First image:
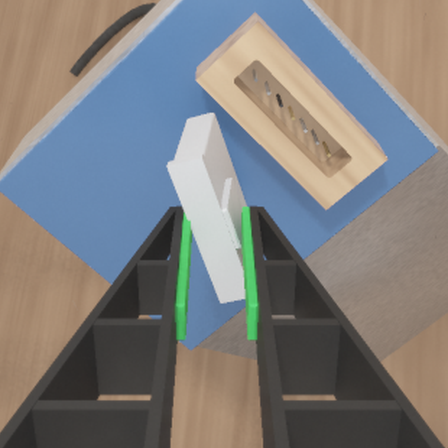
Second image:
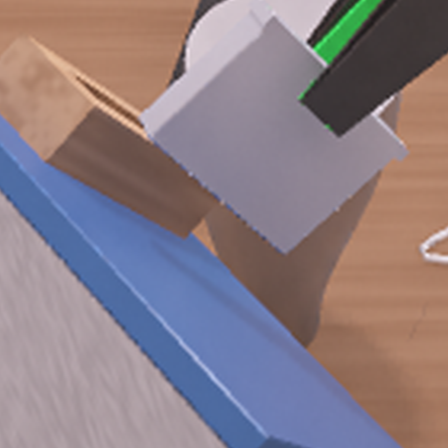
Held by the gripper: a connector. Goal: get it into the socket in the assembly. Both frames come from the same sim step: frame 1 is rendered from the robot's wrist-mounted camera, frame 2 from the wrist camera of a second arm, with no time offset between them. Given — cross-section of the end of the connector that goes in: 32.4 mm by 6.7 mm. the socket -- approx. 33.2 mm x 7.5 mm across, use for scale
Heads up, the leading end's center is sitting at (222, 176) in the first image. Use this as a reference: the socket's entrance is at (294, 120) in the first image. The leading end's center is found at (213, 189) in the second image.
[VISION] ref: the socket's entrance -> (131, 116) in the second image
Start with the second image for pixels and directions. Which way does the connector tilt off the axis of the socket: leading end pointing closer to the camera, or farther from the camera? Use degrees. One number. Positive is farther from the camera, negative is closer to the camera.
+5

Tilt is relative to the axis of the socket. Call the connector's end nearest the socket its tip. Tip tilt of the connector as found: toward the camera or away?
As found, the tip is tilted 5° away from the camera.

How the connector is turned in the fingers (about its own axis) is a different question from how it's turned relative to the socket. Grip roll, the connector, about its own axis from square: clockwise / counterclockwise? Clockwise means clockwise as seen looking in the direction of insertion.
Counterclockwise

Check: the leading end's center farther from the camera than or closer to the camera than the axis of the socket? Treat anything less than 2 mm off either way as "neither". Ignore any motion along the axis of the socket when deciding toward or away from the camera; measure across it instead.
Closer

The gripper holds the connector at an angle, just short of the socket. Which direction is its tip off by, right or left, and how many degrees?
Left, 6 degrees

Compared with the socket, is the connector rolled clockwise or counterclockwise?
Clockwise

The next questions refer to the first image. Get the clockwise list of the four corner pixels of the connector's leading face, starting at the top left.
(185, 118), (214, 111), (255, 231), (229, 236)

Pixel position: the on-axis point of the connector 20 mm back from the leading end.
(213, 222)

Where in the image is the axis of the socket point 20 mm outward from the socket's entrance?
(305, 154)

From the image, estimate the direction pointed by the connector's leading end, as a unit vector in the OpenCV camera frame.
[0.09, -0.45, 0.89]

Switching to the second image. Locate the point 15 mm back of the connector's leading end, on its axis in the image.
(287, 121)

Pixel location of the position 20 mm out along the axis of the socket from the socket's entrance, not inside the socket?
(215, 20)

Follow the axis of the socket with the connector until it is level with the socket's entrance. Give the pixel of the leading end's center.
(207, 194)

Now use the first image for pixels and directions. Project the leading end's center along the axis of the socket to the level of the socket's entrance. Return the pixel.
(222, 174)

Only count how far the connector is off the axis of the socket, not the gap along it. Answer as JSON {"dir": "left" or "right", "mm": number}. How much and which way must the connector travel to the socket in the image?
{"dir": "right", "mm": 18.4}

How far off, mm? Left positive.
18.4 mm
